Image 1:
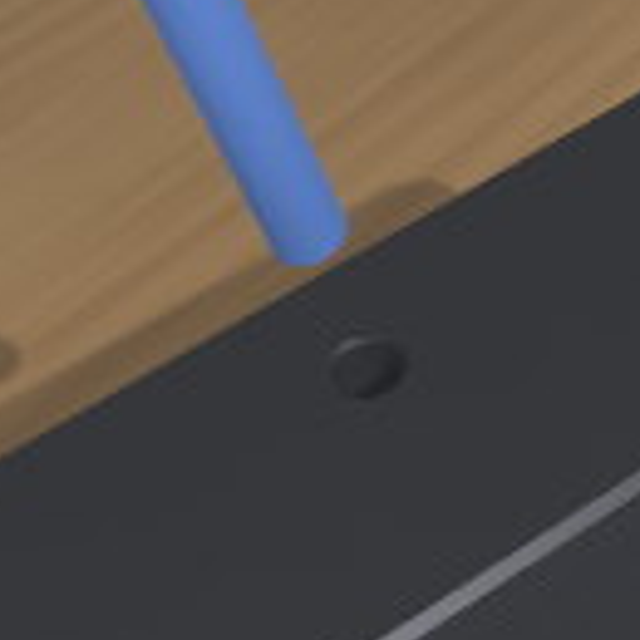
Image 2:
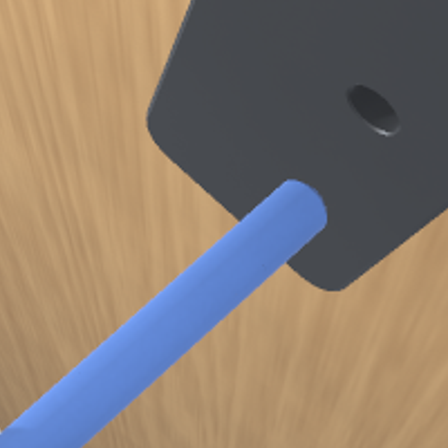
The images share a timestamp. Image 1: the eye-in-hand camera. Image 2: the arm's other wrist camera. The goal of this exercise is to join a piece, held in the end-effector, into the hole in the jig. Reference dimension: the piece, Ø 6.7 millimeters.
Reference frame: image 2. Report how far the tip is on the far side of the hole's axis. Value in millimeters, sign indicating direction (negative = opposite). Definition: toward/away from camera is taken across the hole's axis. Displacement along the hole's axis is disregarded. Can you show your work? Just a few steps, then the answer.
Image 2: tip at [308, 200], hole at [372, 110]
Image 1: tip at [312, 240], hole at [366, 367]
Let g be the gap along the axis, d the offset away from image 2's camera, and s the offset to the right in image 2
s ≈ 1.4 mm
In image 2 it looks 11.5 mm out along the axis: 0.9 g + 0.44 d = 11.5
In image 1 it looks -1.3 mm across the axis (right is positive): 0.94 d - 0.35 s = -1.3
Solving: g = 13.2 mm, d = -0.9 mm
Final answer: -0.9
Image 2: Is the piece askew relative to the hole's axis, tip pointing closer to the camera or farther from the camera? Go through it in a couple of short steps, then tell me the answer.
If it were straight, the piece would be seen about 68° from end-on
It's seen about 58° from end-on
Its rear end leans 68 - 58 = 10° closer to the camera, so its tip points farther from the camera
Final answer: Farther
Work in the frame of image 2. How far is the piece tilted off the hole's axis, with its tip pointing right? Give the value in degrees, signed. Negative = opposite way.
6
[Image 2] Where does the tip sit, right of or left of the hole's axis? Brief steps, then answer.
Tip at [308, 200], hole at [372, 110]
Gap along the axis ≈ 13.3 mm
Pushed straight in, it lands at [384, 115]
Its miss has a component of 12.0 px right
Scale that way ≈ 8.83 px/mm
Offset = 12.0 / 8.83 = 1.4 mm
Final answer: Right
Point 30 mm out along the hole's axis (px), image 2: [201, 303]
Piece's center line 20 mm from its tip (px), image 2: [186, 309]
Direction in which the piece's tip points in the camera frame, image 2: [0.71, -0.65, 0.27]
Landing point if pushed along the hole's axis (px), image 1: [349, 364]
